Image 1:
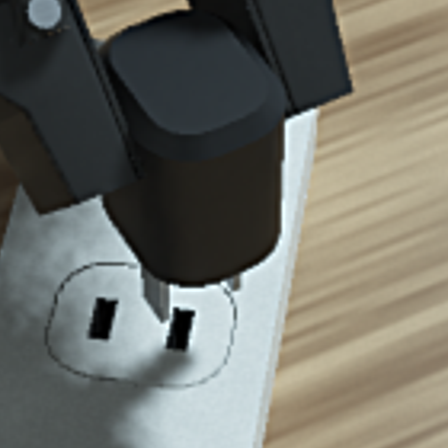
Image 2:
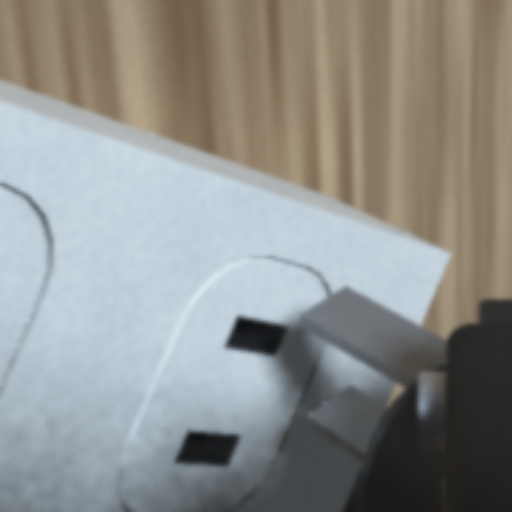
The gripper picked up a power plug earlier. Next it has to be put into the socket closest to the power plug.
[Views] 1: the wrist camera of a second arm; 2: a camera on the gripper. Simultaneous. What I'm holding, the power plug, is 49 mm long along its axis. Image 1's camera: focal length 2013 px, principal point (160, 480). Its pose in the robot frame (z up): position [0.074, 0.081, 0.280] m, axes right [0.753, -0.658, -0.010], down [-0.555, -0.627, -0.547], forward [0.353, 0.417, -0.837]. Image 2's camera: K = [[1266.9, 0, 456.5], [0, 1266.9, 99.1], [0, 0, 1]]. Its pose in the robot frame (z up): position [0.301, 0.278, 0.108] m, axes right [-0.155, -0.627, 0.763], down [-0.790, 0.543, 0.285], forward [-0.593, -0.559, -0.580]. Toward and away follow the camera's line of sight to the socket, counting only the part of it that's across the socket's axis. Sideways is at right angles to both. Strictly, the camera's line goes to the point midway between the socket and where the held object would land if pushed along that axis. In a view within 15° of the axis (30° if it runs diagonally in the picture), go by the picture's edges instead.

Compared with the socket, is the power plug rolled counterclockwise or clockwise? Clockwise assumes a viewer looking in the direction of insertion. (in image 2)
Counterclockwise
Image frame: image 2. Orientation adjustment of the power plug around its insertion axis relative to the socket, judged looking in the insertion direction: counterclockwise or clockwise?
clockwise
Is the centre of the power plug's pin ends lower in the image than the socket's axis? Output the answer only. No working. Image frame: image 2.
No
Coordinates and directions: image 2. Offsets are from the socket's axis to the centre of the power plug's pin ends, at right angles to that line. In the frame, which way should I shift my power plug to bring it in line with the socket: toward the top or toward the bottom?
bottom
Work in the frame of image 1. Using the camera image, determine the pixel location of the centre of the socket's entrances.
(141, 324)
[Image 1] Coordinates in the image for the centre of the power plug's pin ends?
(191, 294)
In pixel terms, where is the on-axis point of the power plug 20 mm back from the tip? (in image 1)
(190, 209)
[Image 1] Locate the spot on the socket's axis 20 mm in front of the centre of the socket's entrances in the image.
(139, 244)
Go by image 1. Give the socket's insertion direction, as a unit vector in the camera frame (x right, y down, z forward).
[0.01, 0.55, 0.84]
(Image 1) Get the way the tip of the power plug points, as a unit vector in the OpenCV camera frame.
[0.02, 0.55, 0.83]
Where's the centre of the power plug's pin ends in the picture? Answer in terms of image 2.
(324, 355)
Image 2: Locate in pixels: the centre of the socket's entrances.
(232, 392)
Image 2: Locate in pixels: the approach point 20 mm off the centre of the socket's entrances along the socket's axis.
(370, 479)
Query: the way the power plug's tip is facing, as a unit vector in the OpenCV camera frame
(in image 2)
[-0.76, -0.30, 0.58]
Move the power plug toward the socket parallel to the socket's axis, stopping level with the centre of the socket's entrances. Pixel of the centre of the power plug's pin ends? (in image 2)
(262, 320)
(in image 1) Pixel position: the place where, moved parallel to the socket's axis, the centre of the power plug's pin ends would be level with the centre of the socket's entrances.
(191, 329)
